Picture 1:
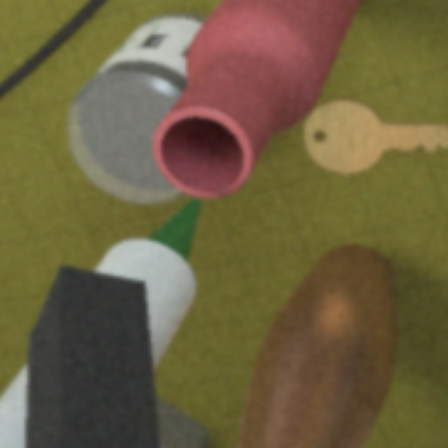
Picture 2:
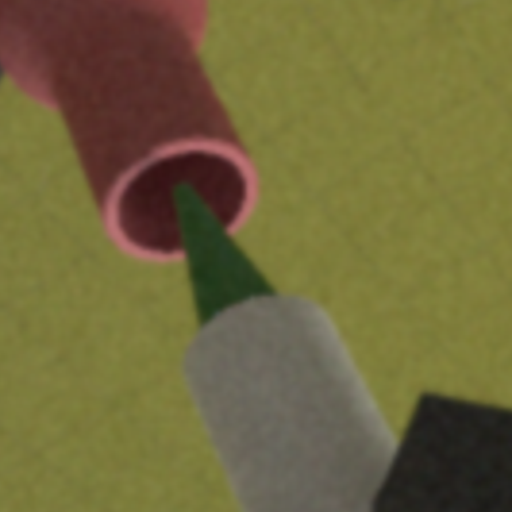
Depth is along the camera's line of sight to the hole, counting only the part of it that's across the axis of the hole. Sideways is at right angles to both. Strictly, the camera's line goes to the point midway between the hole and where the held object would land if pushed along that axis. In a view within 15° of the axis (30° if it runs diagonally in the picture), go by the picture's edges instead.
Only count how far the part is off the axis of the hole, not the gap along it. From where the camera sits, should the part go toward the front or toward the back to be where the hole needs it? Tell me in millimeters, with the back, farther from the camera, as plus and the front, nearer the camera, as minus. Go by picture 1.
-5.8 mm
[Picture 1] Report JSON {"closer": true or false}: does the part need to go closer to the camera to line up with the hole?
{"closer": true}
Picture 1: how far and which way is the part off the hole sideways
3.6 mm right
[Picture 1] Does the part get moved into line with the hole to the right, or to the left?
left
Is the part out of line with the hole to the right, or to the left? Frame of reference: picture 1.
right
